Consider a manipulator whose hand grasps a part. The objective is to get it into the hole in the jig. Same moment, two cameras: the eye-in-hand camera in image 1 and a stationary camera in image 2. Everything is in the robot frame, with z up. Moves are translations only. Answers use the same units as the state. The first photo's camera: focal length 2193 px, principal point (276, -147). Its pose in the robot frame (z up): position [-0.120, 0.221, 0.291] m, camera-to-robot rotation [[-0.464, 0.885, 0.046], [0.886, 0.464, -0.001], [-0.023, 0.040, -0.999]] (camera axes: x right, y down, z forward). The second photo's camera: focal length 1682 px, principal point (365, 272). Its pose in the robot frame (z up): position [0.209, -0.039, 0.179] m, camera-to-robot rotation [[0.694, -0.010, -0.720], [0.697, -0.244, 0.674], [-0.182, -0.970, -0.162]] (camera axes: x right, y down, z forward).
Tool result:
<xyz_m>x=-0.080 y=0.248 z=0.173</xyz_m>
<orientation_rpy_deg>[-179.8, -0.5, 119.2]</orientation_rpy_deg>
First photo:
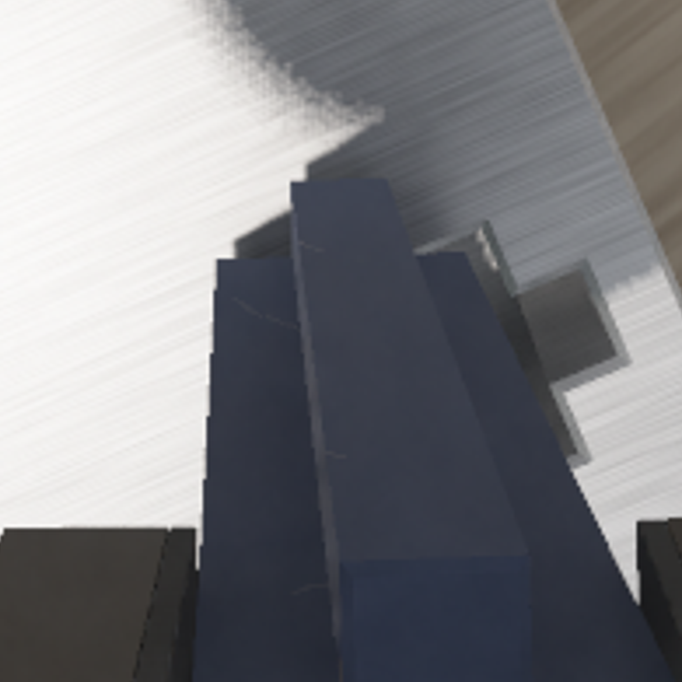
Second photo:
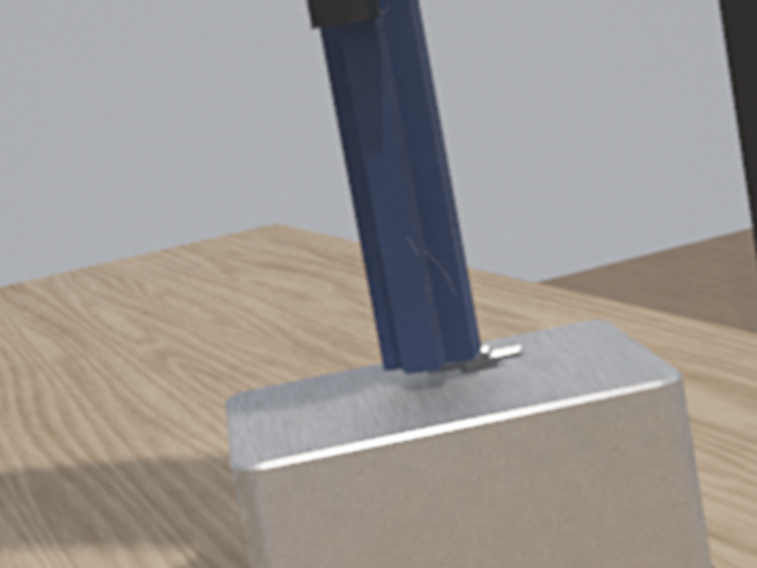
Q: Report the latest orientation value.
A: [-179.8, -0.5, 119.2]

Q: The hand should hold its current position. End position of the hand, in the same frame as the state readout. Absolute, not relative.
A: x=-0.080 y=0.248 z=0.173
